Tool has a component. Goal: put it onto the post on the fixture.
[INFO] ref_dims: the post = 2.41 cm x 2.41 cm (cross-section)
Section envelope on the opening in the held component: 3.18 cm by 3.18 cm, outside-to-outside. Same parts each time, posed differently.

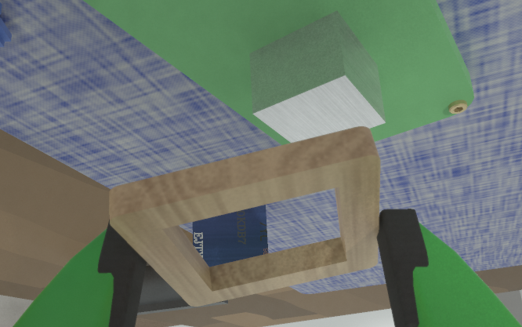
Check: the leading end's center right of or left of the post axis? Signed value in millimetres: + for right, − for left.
-15

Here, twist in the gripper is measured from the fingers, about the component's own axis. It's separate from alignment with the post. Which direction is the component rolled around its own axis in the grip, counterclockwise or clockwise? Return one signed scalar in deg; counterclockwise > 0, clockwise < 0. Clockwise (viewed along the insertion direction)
+10

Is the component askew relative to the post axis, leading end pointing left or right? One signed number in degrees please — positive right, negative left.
-7

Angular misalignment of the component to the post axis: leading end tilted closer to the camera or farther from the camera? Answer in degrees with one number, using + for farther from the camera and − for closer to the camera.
+9

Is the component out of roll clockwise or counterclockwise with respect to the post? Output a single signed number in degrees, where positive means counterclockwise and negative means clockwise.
-24
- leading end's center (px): (261, 220)
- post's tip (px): (321, 118)

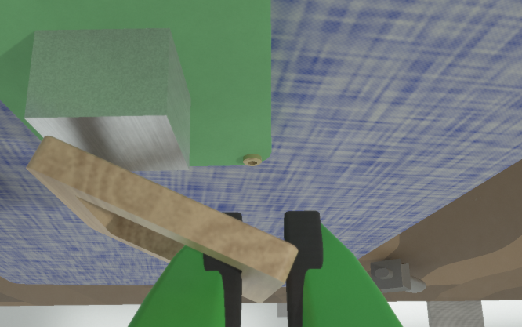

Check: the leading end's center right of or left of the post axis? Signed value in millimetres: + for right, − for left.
+13

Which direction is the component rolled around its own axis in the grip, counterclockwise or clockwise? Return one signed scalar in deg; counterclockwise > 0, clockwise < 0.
-7

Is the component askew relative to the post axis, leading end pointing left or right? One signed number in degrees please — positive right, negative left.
+24

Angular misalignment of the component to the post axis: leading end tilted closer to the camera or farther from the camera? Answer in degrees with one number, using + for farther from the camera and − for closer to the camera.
-7

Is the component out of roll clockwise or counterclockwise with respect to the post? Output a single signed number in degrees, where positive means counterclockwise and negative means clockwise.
-7
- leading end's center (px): (180, 222)
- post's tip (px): (116, 147)

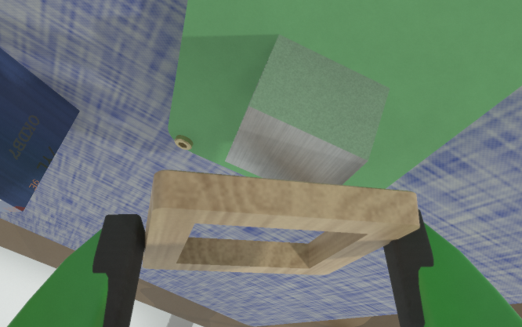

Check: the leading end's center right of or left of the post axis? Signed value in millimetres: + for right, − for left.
-1

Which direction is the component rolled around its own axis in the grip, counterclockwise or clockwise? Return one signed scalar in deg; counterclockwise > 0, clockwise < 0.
-16

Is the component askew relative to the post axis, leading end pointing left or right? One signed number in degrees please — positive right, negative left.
-20

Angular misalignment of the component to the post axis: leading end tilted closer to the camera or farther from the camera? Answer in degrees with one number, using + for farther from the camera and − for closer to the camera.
-4

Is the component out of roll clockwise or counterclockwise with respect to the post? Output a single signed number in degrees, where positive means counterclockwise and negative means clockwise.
-1
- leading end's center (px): (262, 220)
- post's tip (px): (290, 161)

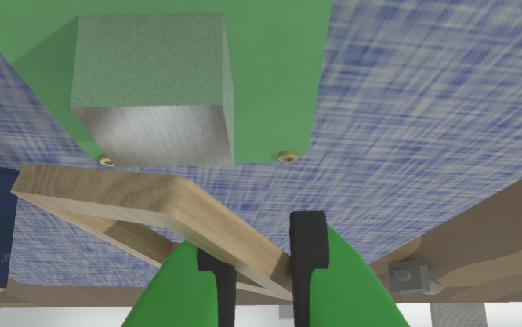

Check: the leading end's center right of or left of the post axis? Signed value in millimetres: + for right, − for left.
+3

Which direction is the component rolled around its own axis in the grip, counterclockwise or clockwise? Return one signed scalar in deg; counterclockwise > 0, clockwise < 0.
+31

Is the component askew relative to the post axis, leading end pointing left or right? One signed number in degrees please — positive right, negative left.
+19

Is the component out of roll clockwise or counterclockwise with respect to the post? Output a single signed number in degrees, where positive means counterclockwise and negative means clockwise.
+31
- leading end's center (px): (176, 222)
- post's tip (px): (162, 140)

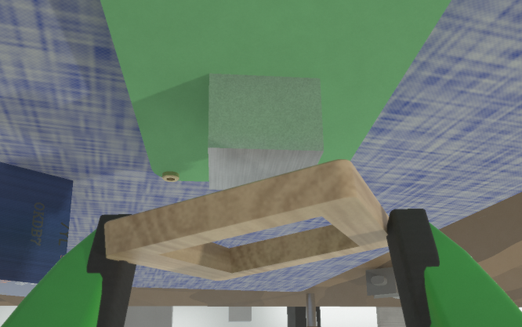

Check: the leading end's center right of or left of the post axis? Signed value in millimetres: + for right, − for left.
0

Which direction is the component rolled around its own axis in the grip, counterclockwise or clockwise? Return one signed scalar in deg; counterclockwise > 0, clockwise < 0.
+21

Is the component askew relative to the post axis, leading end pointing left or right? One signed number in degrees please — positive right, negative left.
-7

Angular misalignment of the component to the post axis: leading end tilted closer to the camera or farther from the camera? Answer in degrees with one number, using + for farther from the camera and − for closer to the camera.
-1

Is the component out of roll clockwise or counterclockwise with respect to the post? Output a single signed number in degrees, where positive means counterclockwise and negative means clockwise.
+28
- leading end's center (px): (264, 220)
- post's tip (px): (261, 171)

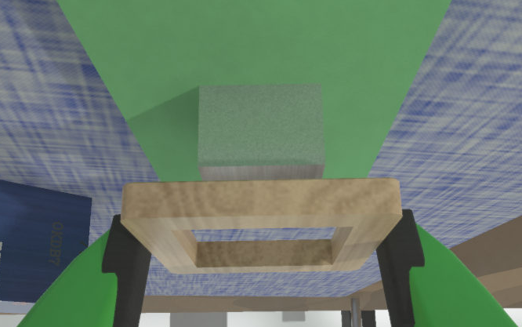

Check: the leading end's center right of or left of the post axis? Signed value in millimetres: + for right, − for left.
0

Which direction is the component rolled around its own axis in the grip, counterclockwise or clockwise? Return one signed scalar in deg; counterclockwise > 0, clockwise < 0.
0

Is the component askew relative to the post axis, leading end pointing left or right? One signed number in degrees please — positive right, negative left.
0

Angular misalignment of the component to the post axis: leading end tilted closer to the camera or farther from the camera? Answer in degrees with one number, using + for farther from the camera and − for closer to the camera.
0

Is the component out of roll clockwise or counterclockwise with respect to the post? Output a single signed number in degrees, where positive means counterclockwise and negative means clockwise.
0
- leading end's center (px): (263, 220)
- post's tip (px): (262, 188)

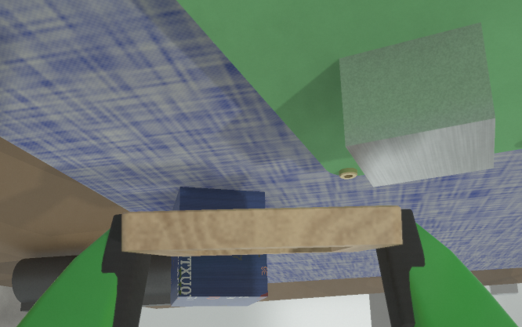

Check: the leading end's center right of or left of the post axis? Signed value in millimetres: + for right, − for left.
-32

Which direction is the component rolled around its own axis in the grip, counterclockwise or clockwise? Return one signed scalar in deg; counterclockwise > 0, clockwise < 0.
0

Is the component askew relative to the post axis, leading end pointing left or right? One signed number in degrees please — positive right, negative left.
+2

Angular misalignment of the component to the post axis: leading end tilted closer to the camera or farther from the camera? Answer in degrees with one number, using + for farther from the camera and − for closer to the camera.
-10

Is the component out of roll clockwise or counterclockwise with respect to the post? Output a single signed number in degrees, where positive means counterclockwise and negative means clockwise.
-23
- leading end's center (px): (263, 221)
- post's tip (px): (424, 158)

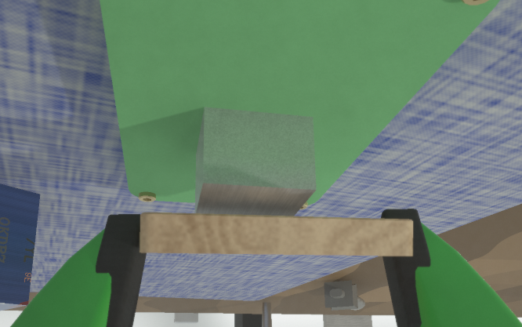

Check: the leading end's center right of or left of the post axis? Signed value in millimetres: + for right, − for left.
+2

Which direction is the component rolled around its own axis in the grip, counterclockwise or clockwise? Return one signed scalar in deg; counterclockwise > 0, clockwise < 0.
-11

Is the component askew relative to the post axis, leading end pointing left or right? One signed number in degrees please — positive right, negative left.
+2

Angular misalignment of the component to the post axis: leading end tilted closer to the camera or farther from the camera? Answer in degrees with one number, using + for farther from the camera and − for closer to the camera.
-15

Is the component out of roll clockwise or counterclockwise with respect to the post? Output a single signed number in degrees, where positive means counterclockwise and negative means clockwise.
+1
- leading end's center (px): (261, 221)
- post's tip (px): (250, 205)
